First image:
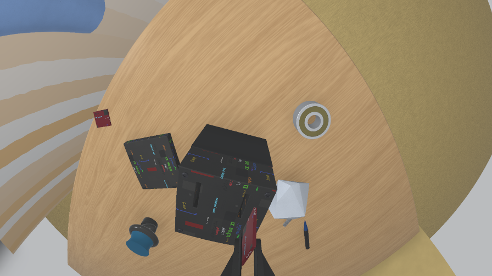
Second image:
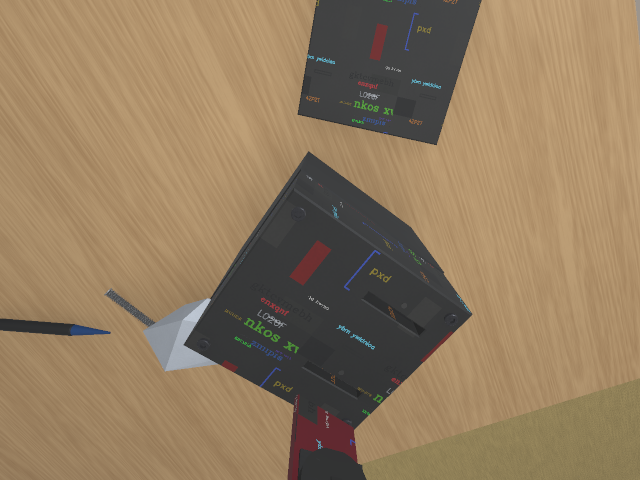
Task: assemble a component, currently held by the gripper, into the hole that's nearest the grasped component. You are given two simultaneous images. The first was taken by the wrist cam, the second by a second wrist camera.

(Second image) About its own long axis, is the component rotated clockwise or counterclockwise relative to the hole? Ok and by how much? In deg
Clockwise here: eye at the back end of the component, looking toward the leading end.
clockwise, 1.9°
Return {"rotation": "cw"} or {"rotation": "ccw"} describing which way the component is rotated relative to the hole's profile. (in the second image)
{"rotation": "cw"}
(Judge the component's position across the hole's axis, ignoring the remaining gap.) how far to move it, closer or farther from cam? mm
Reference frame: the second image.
closer, 3.9 mm
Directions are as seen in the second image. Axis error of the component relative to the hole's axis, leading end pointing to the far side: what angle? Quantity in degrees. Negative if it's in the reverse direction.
+2.8
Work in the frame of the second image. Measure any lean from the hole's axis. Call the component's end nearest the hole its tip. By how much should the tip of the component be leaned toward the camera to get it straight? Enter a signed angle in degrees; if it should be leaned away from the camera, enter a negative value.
2.8°
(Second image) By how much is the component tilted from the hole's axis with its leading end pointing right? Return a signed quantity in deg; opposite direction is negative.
-1.2
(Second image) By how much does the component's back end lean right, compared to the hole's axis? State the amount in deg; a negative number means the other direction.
+1.2
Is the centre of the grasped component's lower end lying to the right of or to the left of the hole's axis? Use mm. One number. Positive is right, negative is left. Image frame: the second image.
-3.2
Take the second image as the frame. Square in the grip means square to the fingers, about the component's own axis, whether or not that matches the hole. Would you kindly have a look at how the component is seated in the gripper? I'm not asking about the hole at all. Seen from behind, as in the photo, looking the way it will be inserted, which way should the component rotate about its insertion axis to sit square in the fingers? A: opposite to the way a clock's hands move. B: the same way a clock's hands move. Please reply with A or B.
A
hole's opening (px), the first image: [243, 207]
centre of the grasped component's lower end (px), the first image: [249, 218]
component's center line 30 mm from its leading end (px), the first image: [247, 254]
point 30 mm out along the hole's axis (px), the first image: [242, 238]
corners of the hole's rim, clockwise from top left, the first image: [245, 194], [249, 195], [241, 218], [237, 217]
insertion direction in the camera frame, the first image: [0.00, -0.36, 0.93]
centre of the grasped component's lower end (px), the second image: [324, 412]
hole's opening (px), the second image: [333, 380]
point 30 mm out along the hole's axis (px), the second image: [335, 456]
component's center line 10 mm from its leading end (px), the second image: [325, 437]
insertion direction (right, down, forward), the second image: [0.00, -0.36, 0.93]
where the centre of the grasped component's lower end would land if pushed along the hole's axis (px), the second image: [324, 389]
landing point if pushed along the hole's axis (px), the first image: [249, 208]
